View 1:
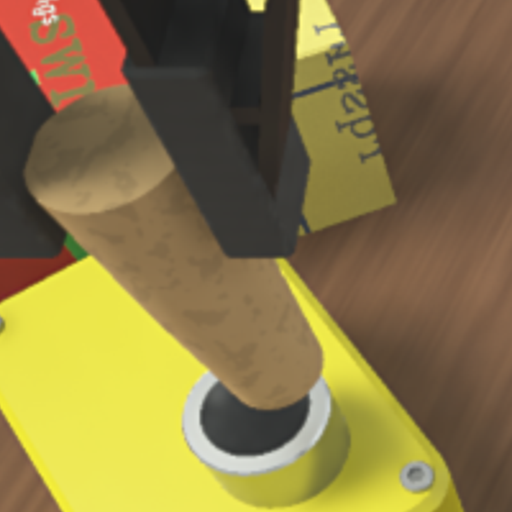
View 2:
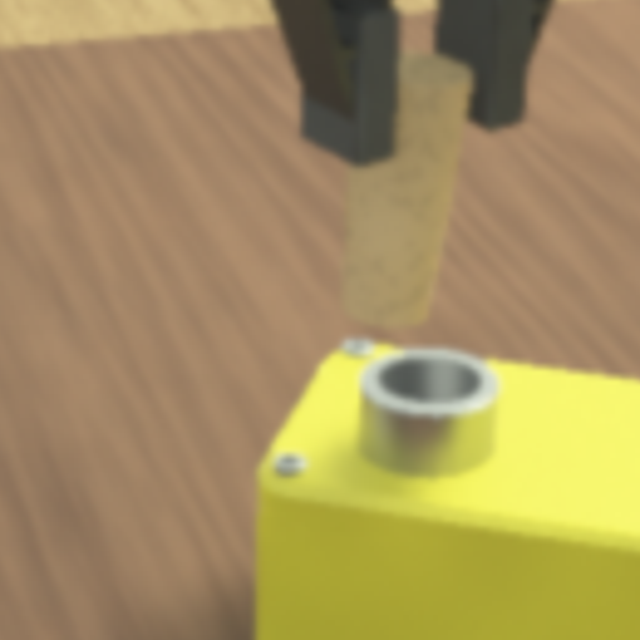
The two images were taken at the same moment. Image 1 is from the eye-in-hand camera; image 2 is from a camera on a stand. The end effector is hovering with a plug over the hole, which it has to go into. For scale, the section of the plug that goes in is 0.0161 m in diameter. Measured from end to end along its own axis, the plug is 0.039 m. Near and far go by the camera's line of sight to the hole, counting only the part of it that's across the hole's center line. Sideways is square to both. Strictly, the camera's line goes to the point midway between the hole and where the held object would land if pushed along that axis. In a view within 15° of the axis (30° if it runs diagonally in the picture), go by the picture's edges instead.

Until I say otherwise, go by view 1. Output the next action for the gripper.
Swing the plug's back end 5 degrees right and 3 degrees toward the camera, pivoting on its lower end. Move the plug 6 mm left and 6 mm away from the camera. Then slide it straight in.
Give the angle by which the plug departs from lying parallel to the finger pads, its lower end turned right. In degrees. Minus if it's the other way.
6
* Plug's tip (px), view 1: (277, 367)
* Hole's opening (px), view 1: (255, 408)
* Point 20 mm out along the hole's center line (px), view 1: (200, 328)
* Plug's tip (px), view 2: (384, 310)
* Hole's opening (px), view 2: (429, 379)
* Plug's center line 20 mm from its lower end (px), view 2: (399, 187)
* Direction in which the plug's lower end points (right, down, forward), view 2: [-0.10, 0.90, 0.43]
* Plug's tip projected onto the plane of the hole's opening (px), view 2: (381, 388)
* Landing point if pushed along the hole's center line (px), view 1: (308, 418)
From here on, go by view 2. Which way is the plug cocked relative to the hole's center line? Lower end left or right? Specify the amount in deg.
Left, 5 degrees
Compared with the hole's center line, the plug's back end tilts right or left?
Right
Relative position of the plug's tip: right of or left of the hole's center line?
Left
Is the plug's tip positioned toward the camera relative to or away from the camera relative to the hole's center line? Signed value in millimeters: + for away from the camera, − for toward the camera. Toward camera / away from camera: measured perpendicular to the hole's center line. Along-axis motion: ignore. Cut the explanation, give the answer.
-4
